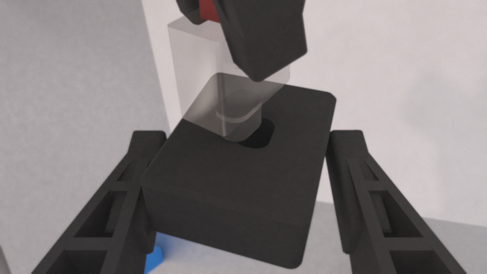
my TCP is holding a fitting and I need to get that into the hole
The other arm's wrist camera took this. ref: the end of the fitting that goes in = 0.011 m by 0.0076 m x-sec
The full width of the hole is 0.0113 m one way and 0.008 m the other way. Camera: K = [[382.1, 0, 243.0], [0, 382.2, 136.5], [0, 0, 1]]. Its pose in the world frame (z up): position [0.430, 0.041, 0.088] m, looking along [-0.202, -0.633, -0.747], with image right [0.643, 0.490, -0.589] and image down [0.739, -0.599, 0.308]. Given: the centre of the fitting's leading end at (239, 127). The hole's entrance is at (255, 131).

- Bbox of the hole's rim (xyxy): [235, 116, 274, 148]
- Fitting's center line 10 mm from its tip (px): (238, 91)
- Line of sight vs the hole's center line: 50 deg
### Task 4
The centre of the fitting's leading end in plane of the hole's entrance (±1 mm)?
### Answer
Yes
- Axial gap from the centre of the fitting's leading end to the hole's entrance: 0.000 m
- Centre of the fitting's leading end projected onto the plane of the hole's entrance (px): (239, 128)
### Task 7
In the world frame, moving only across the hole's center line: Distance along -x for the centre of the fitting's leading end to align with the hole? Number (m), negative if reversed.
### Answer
-0.003
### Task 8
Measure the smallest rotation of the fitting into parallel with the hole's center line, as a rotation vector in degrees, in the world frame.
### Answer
[-1, 0, -2]
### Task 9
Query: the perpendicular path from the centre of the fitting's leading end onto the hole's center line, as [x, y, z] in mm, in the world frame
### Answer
[3.1, 1.8, -1.3]
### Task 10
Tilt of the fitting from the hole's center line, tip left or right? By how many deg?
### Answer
3 deg right
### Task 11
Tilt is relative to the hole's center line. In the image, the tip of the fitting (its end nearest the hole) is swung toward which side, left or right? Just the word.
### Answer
right
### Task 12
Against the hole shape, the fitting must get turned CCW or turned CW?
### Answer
CCW
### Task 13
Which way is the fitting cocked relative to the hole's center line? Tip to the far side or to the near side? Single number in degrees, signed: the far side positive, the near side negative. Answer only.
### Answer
0
